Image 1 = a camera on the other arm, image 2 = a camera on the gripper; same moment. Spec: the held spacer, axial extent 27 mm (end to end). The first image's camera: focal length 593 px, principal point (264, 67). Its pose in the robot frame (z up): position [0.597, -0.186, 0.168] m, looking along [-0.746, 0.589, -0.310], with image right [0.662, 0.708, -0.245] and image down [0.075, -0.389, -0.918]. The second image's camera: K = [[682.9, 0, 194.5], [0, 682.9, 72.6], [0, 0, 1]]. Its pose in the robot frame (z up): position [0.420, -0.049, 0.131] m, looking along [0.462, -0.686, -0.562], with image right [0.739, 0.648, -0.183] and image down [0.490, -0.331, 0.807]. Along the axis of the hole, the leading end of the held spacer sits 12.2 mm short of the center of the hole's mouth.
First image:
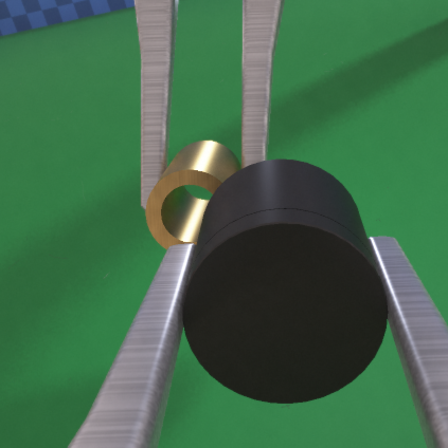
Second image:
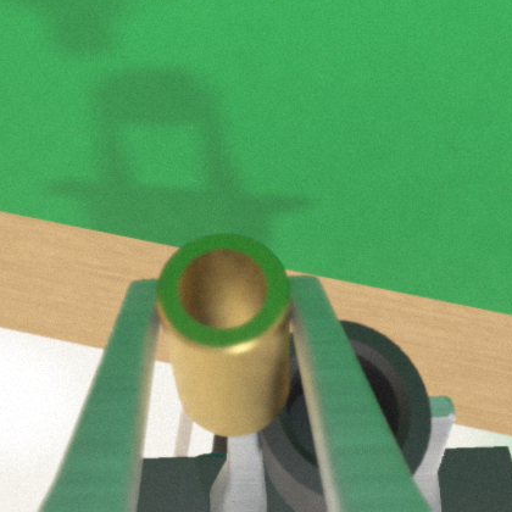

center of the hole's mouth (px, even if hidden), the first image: (281, 234)
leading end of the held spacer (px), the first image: (190, 213)
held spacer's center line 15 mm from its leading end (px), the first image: (200, 190)
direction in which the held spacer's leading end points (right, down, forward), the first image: [-0.02, 0.10, -0.99]
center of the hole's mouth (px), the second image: (342, 403)
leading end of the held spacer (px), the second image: (232, 376)
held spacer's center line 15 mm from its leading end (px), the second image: (227, 330)
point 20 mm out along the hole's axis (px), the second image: (350, 360)
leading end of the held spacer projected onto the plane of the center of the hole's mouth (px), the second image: (236, 401)
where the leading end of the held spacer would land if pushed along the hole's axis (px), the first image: (182, 243)

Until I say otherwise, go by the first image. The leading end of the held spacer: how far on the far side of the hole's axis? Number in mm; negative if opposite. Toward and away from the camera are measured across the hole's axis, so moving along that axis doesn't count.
+4

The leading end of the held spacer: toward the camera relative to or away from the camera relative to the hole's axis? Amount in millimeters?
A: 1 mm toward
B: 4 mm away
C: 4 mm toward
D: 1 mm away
B

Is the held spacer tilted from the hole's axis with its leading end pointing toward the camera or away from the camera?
toward

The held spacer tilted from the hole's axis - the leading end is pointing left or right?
left

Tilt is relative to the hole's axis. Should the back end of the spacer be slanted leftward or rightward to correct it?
It should be slanted leftward.
